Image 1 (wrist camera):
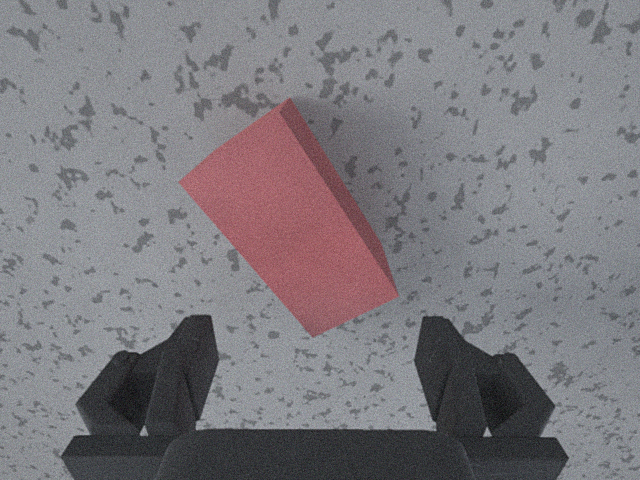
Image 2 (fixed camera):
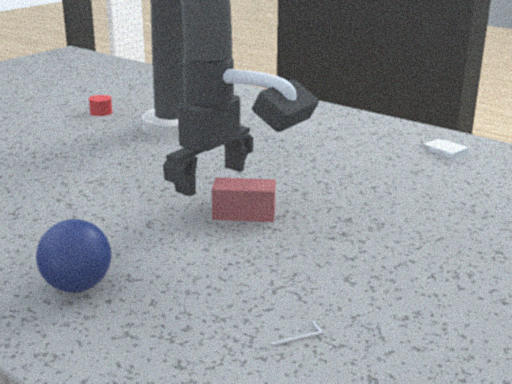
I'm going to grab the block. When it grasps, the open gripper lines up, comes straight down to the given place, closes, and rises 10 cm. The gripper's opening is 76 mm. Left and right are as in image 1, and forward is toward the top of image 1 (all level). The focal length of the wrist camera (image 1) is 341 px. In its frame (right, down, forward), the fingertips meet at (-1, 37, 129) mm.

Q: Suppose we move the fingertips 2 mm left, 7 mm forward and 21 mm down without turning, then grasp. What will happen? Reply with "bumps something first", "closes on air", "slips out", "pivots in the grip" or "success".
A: slips out

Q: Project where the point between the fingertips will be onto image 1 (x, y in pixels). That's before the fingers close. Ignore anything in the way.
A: (312, 289)
